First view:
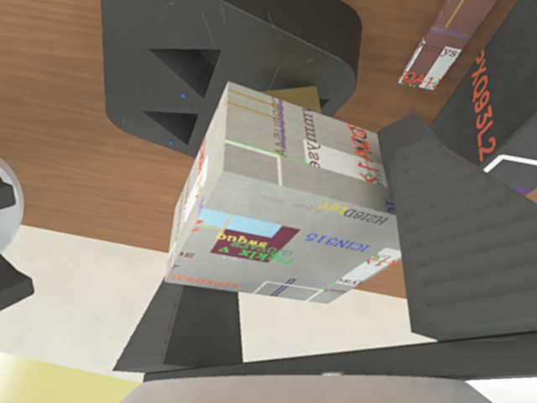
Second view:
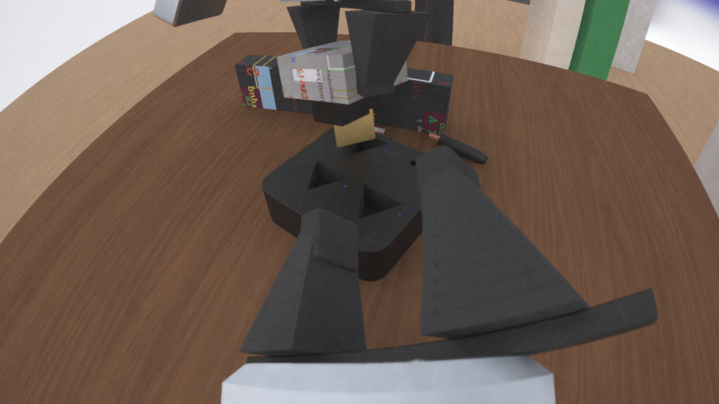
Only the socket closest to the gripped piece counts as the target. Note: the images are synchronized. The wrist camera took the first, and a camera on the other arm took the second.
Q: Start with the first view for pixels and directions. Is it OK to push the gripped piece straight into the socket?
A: No. Tilt the gripped piece's tail end 11° to the left and 10° further from the camera, pivoting on its tip. Shift the gripped piece 6 mm to the right and 7 mm further from the camera. Then guide it straight in.
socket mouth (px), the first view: (294, 112)
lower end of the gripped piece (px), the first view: (280, 106)
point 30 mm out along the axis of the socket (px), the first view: (281, 175)
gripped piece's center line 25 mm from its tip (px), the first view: (284, 154)
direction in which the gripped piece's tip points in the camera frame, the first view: [-0.03, -0.81, 0.58]
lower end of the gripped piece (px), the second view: (352, 139)
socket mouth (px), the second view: (365, 142)
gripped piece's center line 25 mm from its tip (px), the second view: (348, 104)
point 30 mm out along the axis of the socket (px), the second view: (365, 104)
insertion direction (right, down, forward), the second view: [0.03, 0.70, 0.72]
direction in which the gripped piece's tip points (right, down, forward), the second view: [0.11, 0.85, 0.52]
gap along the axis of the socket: 5 mm
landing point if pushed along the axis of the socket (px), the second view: (353, 145)
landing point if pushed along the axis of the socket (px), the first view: (282, 97)
